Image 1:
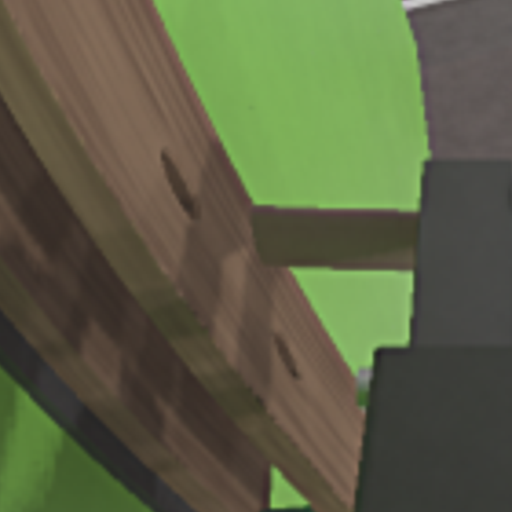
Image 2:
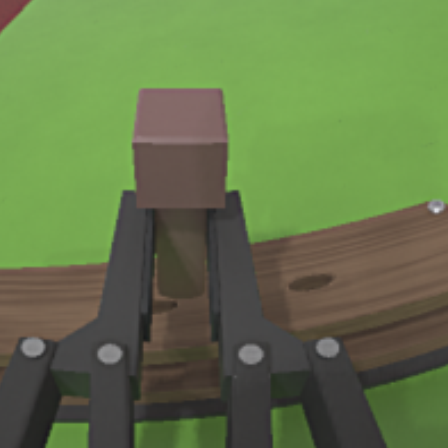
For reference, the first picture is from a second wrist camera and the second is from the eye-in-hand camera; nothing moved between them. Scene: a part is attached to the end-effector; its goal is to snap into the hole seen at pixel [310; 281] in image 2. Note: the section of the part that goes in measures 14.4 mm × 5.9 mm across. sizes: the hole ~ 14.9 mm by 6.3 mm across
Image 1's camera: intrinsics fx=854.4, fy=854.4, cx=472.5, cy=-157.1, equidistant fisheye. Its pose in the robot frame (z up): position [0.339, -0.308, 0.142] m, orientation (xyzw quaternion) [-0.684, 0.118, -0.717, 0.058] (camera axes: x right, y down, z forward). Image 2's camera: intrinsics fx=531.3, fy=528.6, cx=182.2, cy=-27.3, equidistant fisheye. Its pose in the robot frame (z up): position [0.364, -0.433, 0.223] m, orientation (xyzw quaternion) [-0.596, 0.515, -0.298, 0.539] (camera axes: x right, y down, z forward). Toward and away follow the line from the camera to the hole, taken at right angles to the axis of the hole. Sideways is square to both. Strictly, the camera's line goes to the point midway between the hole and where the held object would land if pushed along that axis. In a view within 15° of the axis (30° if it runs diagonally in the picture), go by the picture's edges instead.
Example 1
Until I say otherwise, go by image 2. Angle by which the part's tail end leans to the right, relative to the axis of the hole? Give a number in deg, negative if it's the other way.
11
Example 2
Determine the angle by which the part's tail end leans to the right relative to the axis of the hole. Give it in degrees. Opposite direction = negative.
11
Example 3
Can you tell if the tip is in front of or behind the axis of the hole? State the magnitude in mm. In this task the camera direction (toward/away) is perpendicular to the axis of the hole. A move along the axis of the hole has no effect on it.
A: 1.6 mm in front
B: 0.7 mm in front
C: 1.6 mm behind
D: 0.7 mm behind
A
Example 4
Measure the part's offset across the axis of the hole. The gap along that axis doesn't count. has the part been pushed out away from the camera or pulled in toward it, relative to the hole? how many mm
pulled in toward the camera, 1.6 mm
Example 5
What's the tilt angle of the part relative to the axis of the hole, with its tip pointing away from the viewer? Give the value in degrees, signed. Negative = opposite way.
8
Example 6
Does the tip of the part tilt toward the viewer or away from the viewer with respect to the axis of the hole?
away
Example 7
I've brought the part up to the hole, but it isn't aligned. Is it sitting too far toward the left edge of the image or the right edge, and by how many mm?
The left edge, 40.2 mm
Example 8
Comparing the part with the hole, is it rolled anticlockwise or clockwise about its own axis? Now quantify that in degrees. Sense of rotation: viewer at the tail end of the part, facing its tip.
1° clockwise
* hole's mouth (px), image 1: (288, 354)
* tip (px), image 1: (259, 236)
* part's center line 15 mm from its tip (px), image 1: (347, 240)
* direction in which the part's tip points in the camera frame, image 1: [-1.00, 0.02, 0.01]
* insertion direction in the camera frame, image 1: [-0.97, 0.25, -0.04]
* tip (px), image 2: (181, 291)
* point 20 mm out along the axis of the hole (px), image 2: (306, 239)
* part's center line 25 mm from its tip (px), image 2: (181, 243)
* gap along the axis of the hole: 9.9 mm
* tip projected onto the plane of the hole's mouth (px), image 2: (187, 310)
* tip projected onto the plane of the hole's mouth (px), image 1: (205, 245)
